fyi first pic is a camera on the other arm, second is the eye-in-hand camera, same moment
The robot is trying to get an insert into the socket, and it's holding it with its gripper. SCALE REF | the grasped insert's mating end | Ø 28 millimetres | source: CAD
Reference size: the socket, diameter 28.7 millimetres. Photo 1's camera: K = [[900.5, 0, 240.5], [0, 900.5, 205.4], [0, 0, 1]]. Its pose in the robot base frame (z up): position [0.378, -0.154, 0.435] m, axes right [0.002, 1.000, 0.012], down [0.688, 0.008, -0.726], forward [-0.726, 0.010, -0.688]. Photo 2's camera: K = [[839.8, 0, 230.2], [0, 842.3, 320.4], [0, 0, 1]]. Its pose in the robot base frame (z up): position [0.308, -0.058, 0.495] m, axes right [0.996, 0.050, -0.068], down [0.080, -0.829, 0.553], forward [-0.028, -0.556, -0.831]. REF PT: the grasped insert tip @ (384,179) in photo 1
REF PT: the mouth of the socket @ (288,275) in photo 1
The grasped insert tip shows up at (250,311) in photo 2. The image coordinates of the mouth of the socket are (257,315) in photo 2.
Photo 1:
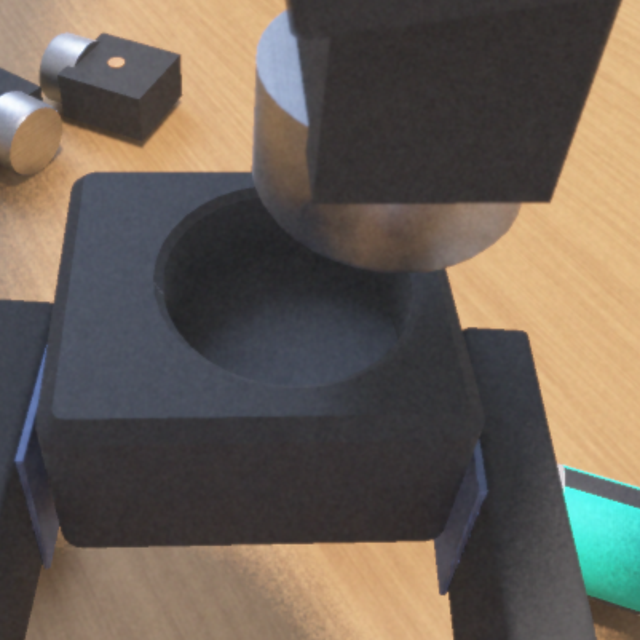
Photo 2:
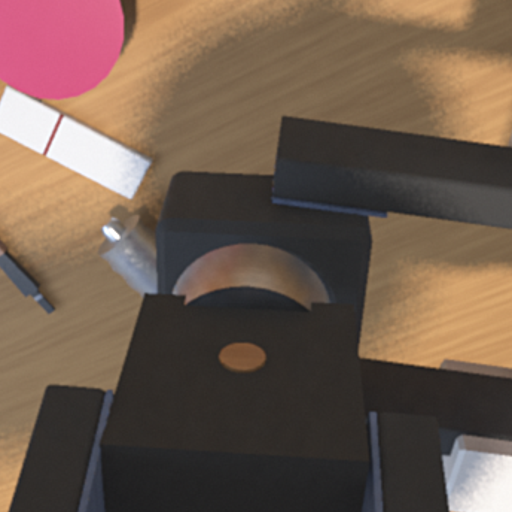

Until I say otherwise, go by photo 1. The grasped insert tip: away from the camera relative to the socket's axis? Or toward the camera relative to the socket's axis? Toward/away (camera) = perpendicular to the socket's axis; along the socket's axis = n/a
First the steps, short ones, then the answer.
Photo 1: tip at (384,179), socket at (288,275)
Photo 2: tip at (250,311), socket at (257,315)
Let g be the gap along the axis, d the offset away from photo 1's camera, and s the offset to the right in photo 1
s ≈ 9.0 mm
In photo 1 it looks 10.9 mm out along the axis: 0.67 g + 0.74 d - 0.05 s = 10.9
In photo 2 it looks -1.3 mm across the axis (right is positive): -0.98 d + 0.19 s = -1.3
Solving: g = 13.5 mm, d = 3.1 mm
Answer: Away
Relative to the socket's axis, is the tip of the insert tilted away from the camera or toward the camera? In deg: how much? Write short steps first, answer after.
Tip at (384,179)
10 mm back along its center line: (397,103)
If it were straight, that would be at (397,103)
The difference has a component of 0.5 px away from the camera
At about 6.15 px/mm, that's 0.5 / 6.15 = 0.1 mm
Its rear end leans asin(0.1 / 10) = 1° that way, so its tip points toward the camera
Answer: Toward, 1 deg
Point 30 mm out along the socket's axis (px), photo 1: (307,55)
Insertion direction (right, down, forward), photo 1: [-0.02, 0.72, 0.69]
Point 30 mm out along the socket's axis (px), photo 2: (251,414)
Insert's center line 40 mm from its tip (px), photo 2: (235,471)
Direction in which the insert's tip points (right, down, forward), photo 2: [0.07, -0.54, 0.84]
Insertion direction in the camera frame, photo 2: [0.06, -0.54, 0.84]
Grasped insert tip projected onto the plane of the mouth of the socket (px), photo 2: (253,272)
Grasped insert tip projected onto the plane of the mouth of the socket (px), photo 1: (368,267)
